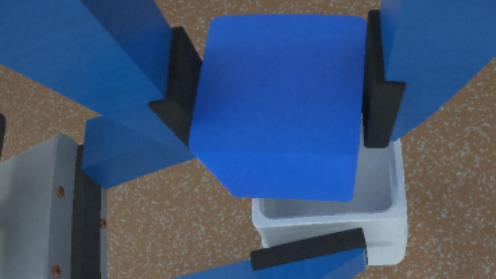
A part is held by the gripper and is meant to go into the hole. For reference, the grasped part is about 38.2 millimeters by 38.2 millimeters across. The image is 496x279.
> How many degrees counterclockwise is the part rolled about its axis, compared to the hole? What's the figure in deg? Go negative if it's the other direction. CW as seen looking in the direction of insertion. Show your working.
Across its leading end, its midline runs from (236, 140) to (356, 144)
Matched to the hole, that would run from (236, 146) to (356, 139)
So it's rolled about 6° clockwise
So: -6
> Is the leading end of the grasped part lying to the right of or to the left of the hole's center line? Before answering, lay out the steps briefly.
Leading end at (295, 141), hole at (327, 156)
Gap along the axis ≈ 10.0 mm
Pushed straight in, it lands at (300, 158)
Its miss has a component of 26.0 px left
Scale that way ≈ 3.02 px/mm
Offset = 26.0 / 3.02 = 8.6 mm
So: left
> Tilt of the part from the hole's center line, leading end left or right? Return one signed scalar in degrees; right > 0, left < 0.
-1
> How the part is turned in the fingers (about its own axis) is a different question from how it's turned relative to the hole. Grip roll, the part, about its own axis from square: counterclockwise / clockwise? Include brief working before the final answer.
Across its leading end, its midline runs from (236, 140) to (356, 144)
Square in the fingers, that would run from (236, 146) to (356, 139)
So it's rolled about 6° clockwise
So: clockwise
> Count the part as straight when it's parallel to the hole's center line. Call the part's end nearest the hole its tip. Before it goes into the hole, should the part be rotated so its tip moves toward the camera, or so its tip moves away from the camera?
It should be rotated so its tip moves toward the camera.
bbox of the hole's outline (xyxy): [262, 104, 395, 216]
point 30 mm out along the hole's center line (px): (315, 99)
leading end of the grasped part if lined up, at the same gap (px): (323, 139)
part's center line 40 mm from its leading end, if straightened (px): (269, 54)
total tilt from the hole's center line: 14 degrees
